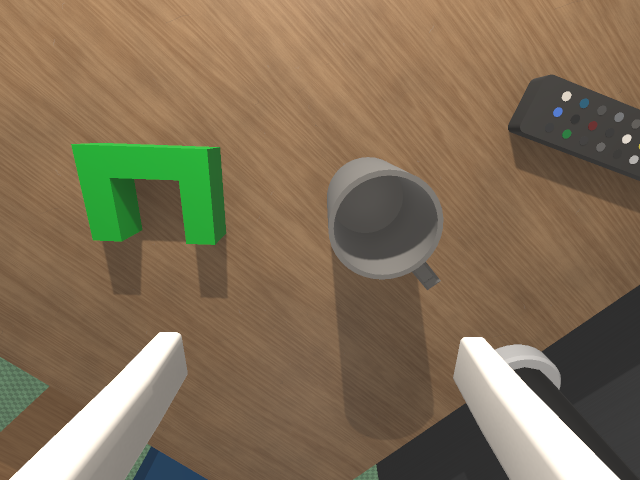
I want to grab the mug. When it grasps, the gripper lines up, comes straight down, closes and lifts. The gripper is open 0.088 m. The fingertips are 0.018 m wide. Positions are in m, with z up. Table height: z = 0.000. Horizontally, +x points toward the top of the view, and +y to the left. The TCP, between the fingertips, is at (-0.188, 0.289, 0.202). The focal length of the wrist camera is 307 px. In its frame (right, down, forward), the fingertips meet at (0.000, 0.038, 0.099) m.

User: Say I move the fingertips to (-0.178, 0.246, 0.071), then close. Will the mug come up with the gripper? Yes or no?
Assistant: Yes

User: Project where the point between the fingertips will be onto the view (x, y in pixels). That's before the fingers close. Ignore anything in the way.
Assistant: (382, 218)

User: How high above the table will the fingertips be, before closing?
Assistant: 0.071 m

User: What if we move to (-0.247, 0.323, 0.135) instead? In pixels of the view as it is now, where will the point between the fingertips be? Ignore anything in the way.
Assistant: (265, 359)

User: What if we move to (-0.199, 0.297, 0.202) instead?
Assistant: (296, 384)

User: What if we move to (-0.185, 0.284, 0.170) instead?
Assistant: (334, 298)
